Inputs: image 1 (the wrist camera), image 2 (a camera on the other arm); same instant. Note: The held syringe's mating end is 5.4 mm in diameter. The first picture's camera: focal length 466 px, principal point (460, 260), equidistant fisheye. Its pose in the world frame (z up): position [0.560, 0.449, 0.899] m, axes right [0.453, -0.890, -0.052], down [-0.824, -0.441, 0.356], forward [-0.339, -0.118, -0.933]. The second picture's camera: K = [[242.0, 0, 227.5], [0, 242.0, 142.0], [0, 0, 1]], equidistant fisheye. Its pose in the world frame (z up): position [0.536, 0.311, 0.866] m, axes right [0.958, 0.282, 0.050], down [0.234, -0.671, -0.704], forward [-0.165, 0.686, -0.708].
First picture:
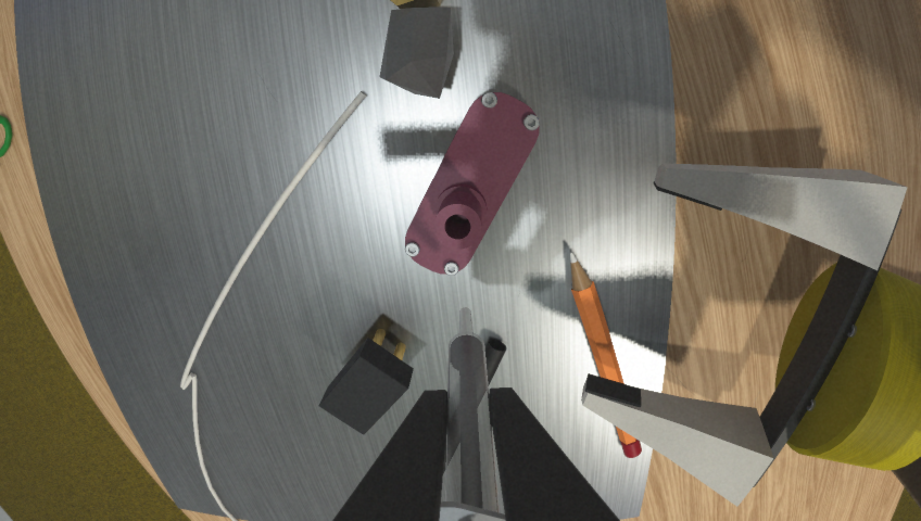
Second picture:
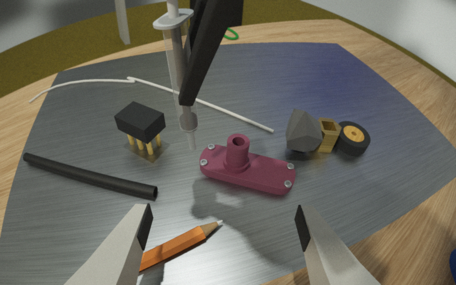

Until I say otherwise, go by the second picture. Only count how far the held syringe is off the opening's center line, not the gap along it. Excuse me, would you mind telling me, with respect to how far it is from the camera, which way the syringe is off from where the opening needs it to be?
Too near the camera
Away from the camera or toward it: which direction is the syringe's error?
Toward the camera.
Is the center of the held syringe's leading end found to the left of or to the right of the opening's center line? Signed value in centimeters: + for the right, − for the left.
-3.3
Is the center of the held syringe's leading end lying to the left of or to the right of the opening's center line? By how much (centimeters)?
Left, 3.3 cm
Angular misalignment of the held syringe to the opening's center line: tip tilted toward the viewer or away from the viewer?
Away
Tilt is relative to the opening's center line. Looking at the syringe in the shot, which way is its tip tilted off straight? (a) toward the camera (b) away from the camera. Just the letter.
b
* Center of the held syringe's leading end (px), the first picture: (465, 312)
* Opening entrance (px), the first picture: (457, 226)
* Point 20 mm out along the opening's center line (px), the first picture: (453, 245)
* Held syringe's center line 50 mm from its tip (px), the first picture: (468, 399)
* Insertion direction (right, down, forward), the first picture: [0.05, -0.36, 0.93]
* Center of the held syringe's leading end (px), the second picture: (193, 148)
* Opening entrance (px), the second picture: (238, 141)
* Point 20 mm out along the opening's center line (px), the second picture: (240, 120)
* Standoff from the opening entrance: 0.0 cm
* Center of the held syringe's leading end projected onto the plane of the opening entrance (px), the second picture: (193, 148)
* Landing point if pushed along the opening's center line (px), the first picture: (465, 311)
